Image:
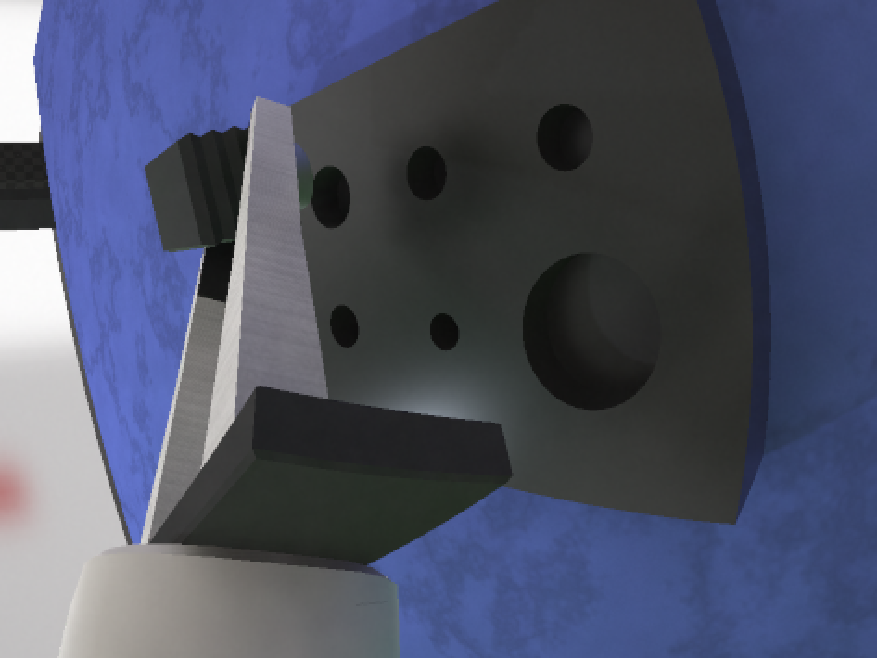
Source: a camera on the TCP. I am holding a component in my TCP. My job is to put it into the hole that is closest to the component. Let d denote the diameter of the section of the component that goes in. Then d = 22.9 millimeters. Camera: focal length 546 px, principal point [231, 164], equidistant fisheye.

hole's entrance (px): [329, 197]
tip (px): [294, 175]
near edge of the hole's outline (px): [350, 196]
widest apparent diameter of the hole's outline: 63 px
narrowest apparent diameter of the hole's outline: 39 px
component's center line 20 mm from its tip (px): [238, 186]
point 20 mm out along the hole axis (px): [284, 199]
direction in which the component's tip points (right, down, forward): [0.89, -0.17, 0.42]
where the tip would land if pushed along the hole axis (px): [353, 173]
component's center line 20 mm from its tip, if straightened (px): [239, 176]

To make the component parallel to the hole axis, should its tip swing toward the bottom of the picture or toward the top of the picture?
down

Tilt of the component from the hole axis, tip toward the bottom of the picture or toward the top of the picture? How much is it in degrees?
9° up

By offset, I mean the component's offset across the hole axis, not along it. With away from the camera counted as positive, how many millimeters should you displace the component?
14 mm

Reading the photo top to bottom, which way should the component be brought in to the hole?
Toward the bottom

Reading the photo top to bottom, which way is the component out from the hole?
Toward the top

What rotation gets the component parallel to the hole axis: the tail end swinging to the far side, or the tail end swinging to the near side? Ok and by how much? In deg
4° to the near side
